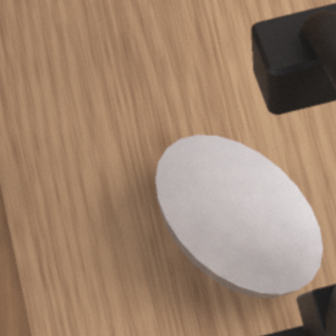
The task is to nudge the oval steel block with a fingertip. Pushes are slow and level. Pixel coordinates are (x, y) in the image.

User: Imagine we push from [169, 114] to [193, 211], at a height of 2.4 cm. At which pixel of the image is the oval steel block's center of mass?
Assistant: [236, 219]

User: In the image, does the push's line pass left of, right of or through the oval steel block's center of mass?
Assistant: Left of it

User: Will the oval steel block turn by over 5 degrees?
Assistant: Yes.
